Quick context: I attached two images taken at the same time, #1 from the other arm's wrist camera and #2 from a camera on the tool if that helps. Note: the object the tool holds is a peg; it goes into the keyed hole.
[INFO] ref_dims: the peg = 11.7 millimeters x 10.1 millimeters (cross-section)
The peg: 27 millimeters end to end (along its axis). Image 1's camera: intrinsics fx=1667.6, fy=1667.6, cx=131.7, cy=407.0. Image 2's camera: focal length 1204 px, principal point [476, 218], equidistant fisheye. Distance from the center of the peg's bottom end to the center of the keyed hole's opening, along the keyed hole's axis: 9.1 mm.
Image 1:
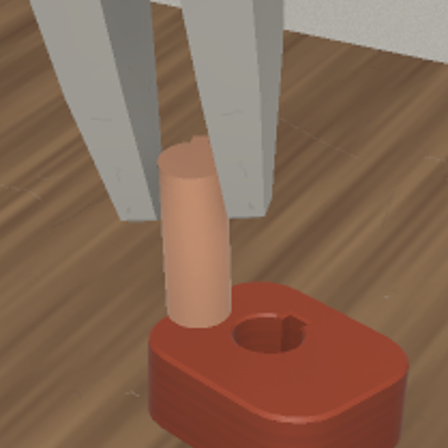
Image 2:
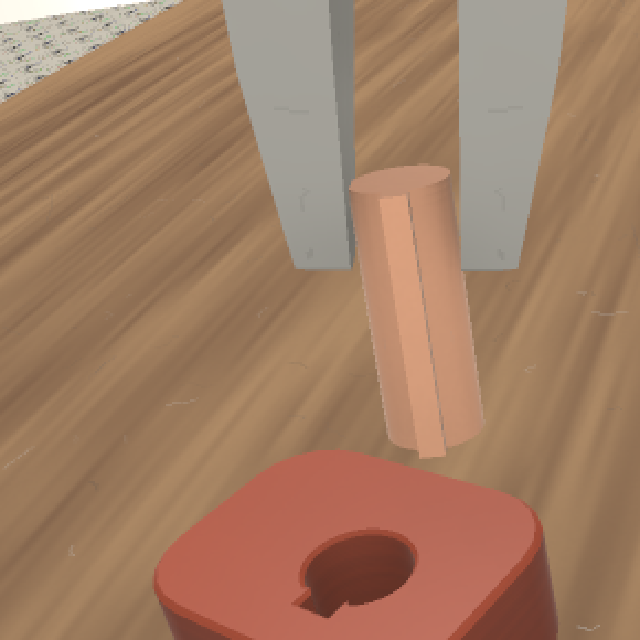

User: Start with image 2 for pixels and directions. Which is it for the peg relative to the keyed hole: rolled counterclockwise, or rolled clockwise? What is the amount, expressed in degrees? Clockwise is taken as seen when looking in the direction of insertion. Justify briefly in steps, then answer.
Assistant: Across its lower end, its midline runs from [388, 432] to [483, 422]
Matched to the keyed hole, that would run from [398, 419] to [474, 435]
So it's rolled about 34° counterclockwise
Answer: 34° counterclockwise

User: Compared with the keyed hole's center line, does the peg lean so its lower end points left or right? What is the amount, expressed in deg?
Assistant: 3° left

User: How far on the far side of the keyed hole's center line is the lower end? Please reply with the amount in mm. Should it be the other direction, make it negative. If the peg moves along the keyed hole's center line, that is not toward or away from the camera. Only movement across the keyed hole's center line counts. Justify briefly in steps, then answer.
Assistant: Image 2: lower end at [436, 427], keyed hole at [358, 566]
Image 1: lower end at [199, 308], keyed hole at [268, 332]
Let g be the gap along the axis, d the offset away from image 2's camera, and s the offset to the right in image 2
s ≈ 11.1 mm
In image 2 it looks 11.8 mm out along the axis: 0.79 g + 0.61 d - 0.03 s = 11.8
In image 1 it looks 3.2 mm out along the axis: 0.85 g - 0.52 d - 0.02 s = 3.2
Solving: g = 9.0 mm, d = 8.2 mm
Answer: +8.2

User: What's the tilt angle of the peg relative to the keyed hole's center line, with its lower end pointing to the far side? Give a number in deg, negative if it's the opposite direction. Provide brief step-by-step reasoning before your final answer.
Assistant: If it were straight, the peg would be seen about 58° from end-on
It's seen about 64° from end-on
Its top leans 64 - 58 = 6° to the far side, so its lower end points to the near side
Answer: -6

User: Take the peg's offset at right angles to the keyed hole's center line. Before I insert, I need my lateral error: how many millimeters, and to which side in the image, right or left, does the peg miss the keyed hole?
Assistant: 11.1 mm, right

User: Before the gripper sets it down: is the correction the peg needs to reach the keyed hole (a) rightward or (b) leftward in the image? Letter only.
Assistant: b
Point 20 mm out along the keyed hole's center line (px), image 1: [273, 222]
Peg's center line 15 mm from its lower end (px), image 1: [195, 228]
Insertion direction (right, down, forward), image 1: [0.00, 0.83, 0.56]
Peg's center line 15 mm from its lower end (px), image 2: [415, 292]
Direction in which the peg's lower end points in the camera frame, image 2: [0.12, 0.95, 0.28]
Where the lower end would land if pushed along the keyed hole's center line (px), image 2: [451, 497]
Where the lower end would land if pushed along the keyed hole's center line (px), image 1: [198, 358]

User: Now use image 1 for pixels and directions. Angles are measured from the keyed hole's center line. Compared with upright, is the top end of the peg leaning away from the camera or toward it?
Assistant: toward

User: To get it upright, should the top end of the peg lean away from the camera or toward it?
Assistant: away

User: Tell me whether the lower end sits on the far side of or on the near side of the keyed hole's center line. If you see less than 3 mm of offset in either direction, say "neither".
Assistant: Near side

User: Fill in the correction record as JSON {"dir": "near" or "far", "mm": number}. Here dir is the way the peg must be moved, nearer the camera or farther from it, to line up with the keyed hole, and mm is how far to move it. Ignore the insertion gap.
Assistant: {"dir": "far", "mm": 8.3}
